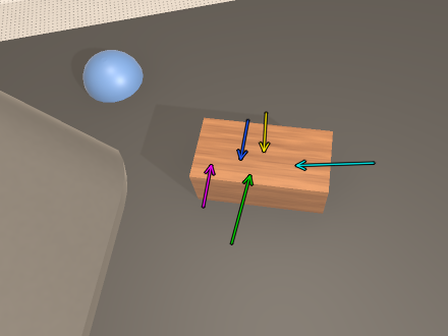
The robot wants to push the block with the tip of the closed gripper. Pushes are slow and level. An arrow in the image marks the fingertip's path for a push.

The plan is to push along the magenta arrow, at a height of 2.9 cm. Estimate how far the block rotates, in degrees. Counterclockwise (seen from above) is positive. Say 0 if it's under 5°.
-17
